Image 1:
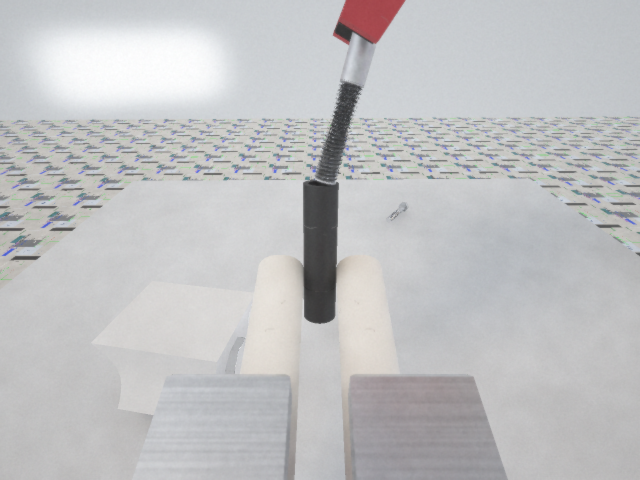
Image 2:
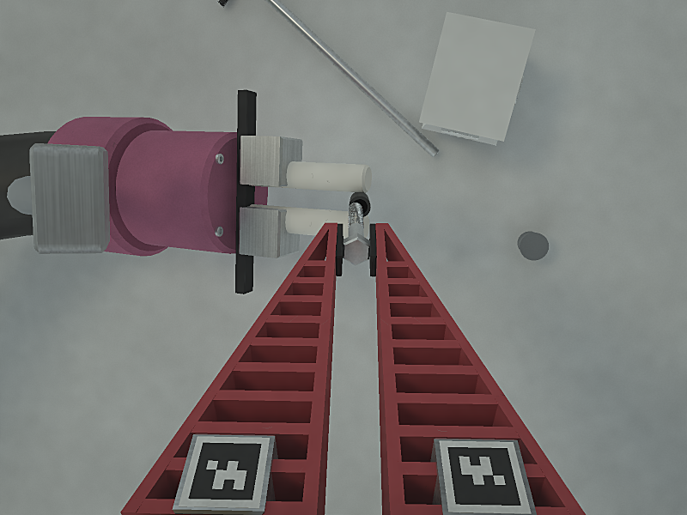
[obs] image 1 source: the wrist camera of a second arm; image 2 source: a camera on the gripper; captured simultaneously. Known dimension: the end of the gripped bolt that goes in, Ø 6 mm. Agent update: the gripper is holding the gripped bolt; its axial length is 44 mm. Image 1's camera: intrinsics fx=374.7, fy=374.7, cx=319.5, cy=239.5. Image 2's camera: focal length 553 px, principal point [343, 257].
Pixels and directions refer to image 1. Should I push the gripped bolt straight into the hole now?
No. Tilt the gripped bolt's tail end 15 degrees left, pivoting on its tip. Shift the gripped bolt 0.9 mm left and 1.7 mm away from the camera. Then slide it straight in.

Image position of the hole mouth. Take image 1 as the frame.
[320, 183]

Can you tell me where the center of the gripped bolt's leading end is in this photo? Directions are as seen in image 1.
[324, 181]

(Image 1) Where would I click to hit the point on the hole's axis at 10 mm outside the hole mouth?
[321, 142]

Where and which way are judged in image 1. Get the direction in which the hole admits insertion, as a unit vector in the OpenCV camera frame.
[-0.01, 0.94, 0.35]

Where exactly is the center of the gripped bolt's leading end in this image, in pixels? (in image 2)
[355, 209]

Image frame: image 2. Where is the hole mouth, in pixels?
[359, 206]

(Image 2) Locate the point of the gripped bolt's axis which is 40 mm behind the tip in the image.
[356, 247]

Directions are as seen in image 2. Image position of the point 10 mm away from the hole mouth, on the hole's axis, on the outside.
[359, 209]

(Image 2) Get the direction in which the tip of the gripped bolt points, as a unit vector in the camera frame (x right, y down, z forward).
[0.01, -0.42, 0.91]

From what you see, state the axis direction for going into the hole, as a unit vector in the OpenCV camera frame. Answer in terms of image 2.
[0.02, -0.17, 0.99]

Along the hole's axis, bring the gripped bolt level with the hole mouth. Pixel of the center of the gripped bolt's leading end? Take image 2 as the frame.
[355, 208]

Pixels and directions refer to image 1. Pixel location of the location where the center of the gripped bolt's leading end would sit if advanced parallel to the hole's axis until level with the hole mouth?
[324, 184]
